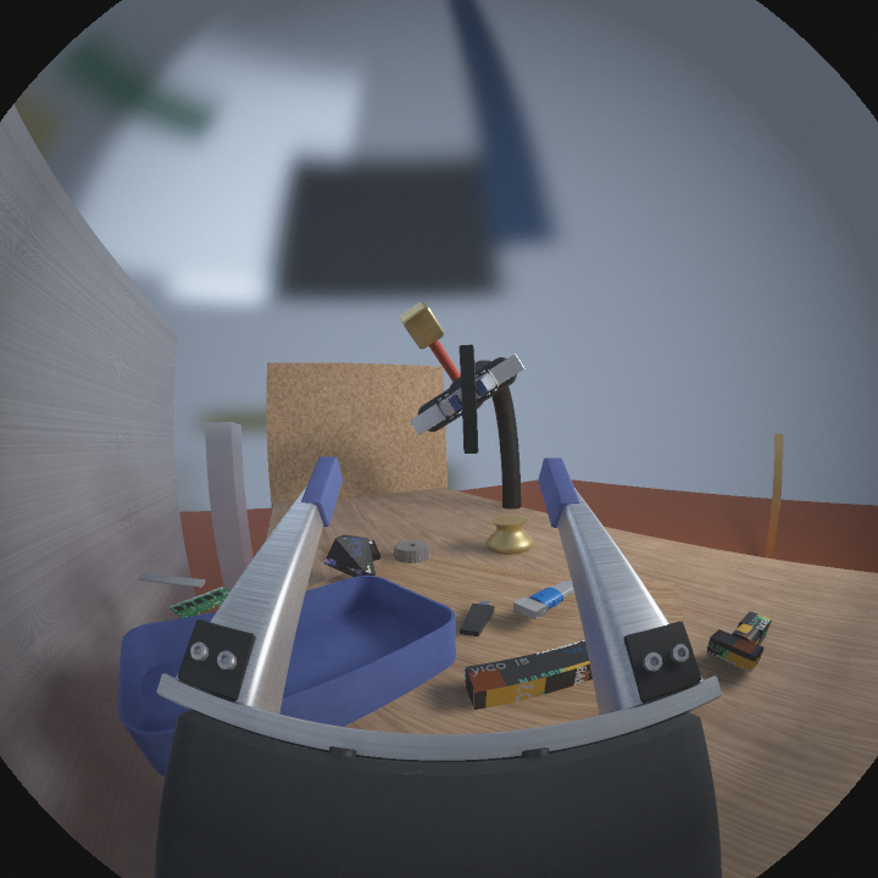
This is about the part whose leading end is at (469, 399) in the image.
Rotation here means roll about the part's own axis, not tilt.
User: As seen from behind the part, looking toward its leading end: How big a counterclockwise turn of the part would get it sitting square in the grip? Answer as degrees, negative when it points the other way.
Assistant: -30.0
